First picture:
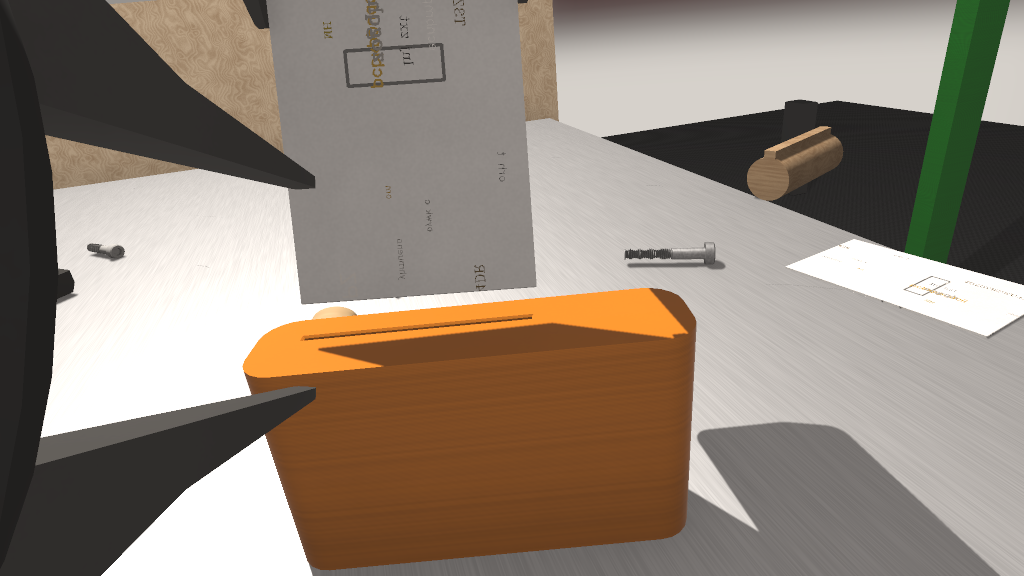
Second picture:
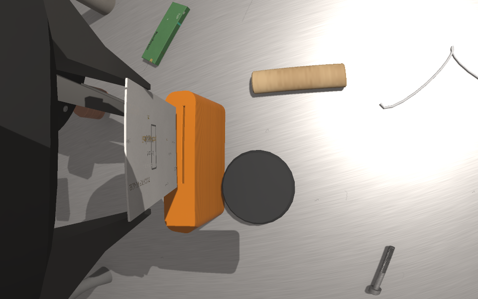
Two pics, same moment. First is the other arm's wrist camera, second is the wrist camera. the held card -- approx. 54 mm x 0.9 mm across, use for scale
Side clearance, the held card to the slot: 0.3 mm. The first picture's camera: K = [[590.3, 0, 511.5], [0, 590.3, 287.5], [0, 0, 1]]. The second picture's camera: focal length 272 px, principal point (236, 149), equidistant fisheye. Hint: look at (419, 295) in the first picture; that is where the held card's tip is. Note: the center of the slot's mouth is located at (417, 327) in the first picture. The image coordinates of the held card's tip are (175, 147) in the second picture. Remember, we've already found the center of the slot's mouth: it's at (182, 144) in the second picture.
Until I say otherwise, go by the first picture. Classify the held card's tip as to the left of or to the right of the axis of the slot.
Right
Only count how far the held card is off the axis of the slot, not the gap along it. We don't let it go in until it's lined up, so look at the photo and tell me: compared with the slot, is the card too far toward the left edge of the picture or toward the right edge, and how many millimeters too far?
Toward the right edge, 1.8 mm
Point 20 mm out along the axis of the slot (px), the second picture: (167, 143)
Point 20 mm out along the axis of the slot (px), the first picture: (403, 249)
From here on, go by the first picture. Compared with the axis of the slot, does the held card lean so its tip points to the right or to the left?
Left
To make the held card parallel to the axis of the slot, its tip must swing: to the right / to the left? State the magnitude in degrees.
5° right
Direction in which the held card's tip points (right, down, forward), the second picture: [0.00, -0.02, 1.00]
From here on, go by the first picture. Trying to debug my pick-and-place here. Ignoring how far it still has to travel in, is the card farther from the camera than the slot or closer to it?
Closer
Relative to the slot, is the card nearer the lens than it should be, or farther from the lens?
Nearer
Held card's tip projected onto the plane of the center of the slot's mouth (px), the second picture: (181, 147)
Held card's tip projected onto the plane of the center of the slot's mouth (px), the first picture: (425, 328)
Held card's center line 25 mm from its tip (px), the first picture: (409, 185)
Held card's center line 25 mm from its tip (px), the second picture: (166, 147)
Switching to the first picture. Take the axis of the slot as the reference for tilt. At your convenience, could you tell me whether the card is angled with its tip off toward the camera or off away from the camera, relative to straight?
Toward
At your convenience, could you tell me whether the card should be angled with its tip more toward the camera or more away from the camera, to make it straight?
Away
